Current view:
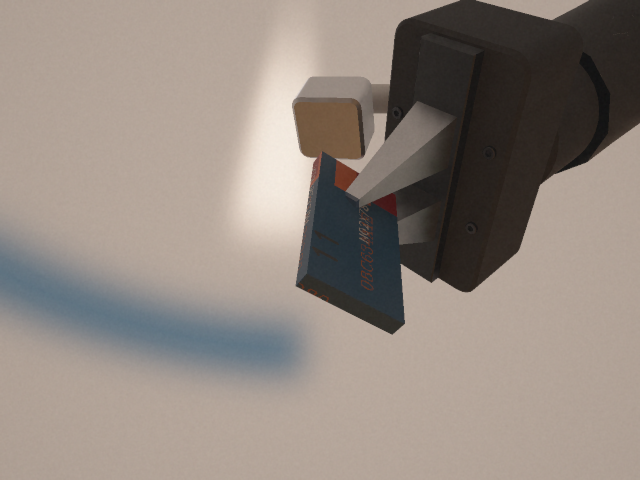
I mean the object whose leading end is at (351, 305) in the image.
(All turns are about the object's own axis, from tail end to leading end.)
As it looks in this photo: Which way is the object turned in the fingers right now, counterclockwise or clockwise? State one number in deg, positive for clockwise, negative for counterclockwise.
32
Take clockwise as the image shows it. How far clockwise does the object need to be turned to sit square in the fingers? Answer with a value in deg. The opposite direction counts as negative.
-32
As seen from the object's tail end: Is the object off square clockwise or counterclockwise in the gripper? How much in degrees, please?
Counterclockwise, 32 degrees
